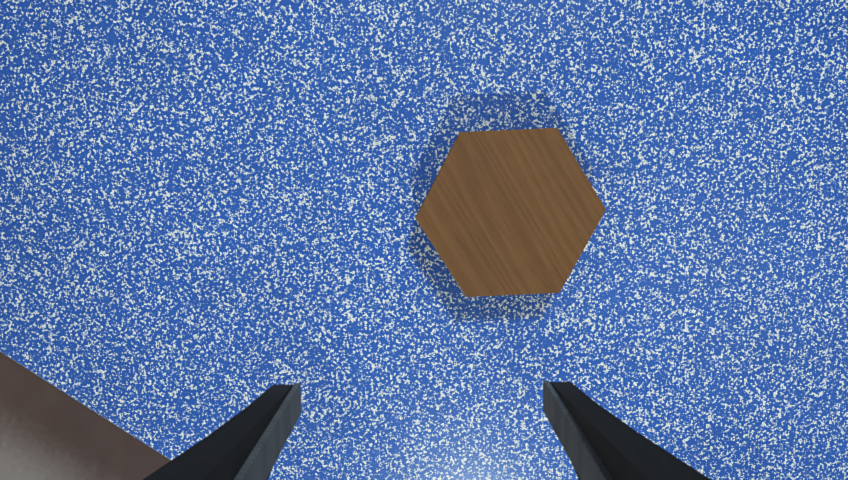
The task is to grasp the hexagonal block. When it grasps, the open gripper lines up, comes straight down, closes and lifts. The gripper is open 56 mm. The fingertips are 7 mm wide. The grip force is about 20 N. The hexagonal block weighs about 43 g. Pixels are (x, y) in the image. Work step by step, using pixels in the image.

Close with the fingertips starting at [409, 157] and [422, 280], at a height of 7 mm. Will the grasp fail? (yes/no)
Way in: clear.
The fingers overlap it by 9 mm from their tips.
They only catch its edge, so the first finger pushes it aside.
Answer: yes
